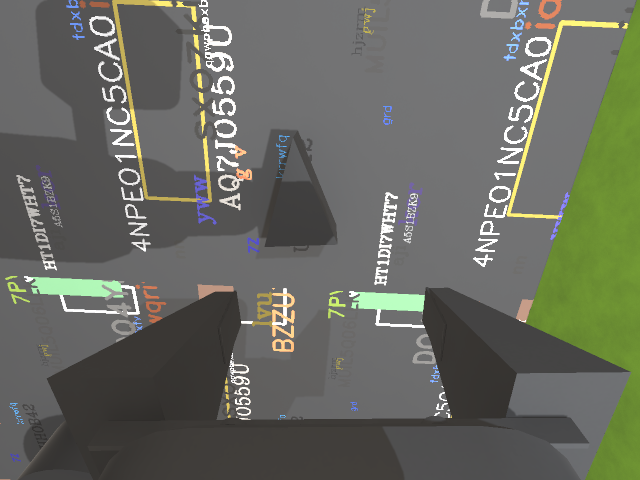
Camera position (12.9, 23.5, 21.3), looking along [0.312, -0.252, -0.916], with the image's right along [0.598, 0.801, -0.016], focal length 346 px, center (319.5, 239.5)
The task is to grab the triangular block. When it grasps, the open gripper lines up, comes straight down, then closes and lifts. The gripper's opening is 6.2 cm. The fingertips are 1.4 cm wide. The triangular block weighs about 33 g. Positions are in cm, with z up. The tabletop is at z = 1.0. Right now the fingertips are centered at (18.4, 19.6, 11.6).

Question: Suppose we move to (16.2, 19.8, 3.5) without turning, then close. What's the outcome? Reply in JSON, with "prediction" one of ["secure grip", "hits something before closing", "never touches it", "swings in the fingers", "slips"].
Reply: {"prediction": "secure grip"}
